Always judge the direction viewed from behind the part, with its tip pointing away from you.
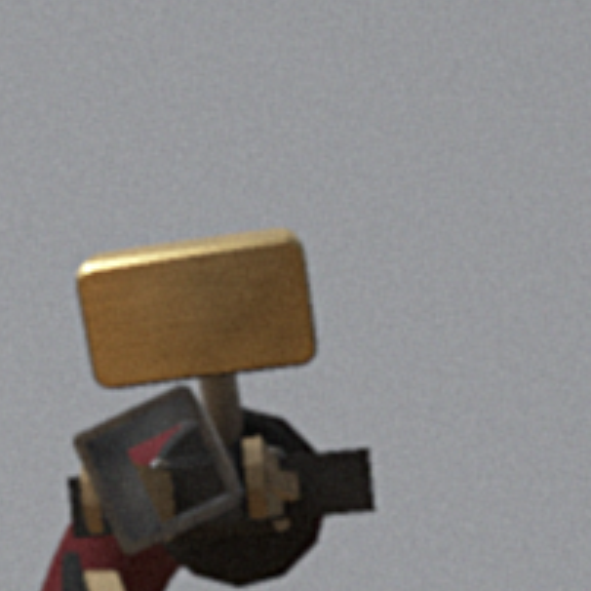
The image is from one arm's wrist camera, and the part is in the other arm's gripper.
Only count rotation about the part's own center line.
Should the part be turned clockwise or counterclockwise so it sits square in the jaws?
Counterclockwise
